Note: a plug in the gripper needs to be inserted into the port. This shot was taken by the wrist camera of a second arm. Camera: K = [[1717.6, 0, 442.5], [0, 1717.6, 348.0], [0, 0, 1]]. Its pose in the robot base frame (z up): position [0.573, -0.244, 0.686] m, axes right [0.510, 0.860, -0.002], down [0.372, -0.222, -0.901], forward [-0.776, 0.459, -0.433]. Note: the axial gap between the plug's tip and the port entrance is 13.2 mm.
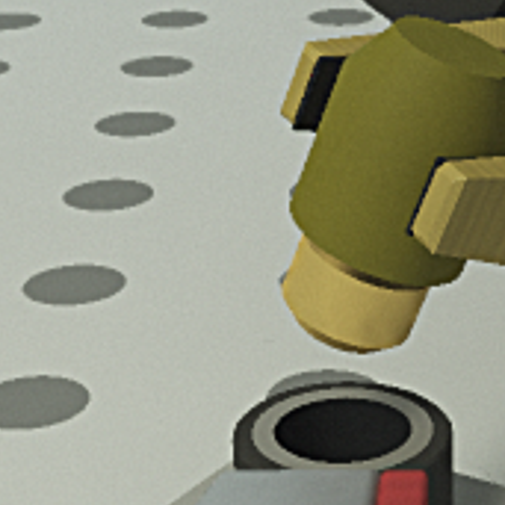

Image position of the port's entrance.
(342, 429)
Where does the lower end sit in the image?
(339, 326)
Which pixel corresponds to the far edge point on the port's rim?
(341, 398)
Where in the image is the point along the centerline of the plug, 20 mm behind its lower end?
(394, 194)
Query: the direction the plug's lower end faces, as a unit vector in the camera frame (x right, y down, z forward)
[-0.37, 0.82, 0.45]
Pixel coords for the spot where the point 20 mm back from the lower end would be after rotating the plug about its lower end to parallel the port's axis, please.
(334, 180)
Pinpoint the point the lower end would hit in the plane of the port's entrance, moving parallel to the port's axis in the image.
(342, 416)
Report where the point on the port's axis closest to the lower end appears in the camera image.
(340, 338)
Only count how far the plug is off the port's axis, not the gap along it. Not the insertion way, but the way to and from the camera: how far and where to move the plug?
3.7 mm closer to the camera
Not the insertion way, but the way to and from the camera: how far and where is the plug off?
3.7 mm too far from the camera
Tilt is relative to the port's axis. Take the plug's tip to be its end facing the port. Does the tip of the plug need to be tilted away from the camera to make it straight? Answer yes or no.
no
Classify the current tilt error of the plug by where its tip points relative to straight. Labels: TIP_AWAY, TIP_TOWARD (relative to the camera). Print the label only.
TIP_AWAY
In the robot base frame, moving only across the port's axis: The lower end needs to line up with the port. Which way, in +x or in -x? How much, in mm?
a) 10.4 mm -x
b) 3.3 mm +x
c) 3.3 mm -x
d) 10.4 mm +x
b
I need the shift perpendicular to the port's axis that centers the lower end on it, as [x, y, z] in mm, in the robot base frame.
[3.3, -1.6, 0.0]
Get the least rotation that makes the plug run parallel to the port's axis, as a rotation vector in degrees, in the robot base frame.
[17, -13, 0]
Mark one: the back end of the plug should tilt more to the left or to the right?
left
